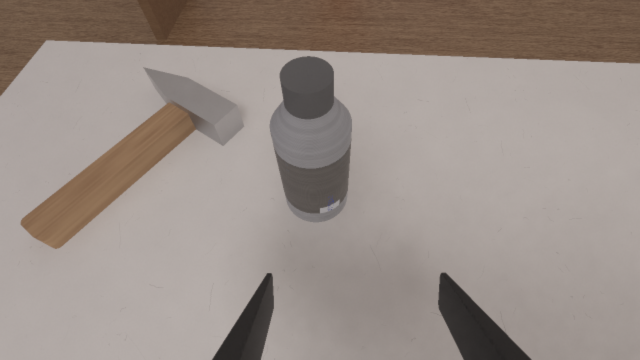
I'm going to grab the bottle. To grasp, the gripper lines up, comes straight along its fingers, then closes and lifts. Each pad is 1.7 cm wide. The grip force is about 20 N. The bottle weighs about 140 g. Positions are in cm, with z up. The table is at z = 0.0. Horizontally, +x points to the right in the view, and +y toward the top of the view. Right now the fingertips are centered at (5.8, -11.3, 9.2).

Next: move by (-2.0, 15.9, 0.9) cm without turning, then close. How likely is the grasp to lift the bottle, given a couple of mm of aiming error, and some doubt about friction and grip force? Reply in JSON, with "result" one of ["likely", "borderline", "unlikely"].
{"result": "unlikely"}
